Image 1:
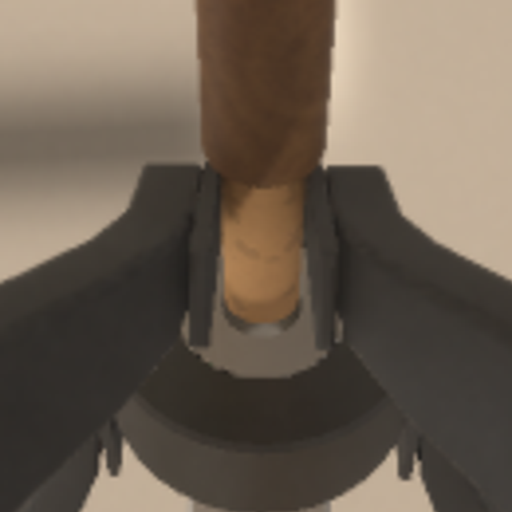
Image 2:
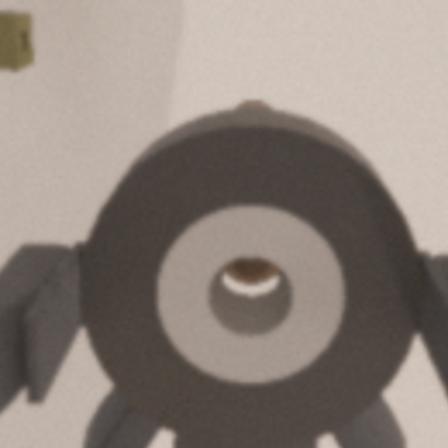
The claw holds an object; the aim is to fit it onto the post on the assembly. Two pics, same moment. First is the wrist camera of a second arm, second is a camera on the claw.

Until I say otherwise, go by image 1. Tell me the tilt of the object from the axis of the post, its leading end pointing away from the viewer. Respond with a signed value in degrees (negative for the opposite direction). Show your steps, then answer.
Leading end at (261, 304)
10 mm back along its center line: (261, 346)
If it were straight, that would be at (260, 346)
The difference has a component of 0.0 px toward the viewer
At about 5.9 px/mm, that's 0.0 / 5.9 = 0.0 mm
Its back end leans asin(0.0 / 10) = 0° that way
=> 0
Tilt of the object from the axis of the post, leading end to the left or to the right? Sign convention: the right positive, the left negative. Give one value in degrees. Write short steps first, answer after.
Leading end at (261, 304)
10 mm back along its center line: (261, 346)
If it were straight, that would be at (260, 346)
The difference has a component of 0.2 px to the right
At about 7.05 px/mm, that's 0.2 / 7.05 = 0.0 mm
Its back end leans asin(0.0 / 10) = 0° that way
=> 0
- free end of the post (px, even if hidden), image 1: (261, 301)
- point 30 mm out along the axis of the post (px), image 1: (259, 419)
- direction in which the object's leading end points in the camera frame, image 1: [-0.01, -0.70, -0.71]
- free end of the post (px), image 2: (251, 257)
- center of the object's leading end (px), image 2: (251, 258)
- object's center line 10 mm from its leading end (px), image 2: (251, 280)
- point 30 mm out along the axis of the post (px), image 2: (250, 334)
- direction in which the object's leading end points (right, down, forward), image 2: [0.02, -0.27, 0.96]
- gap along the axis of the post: 0.6 mm
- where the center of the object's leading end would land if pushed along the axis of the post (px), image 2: (251, 257)
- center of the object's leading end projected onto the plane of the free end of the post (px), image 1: (261, 301)
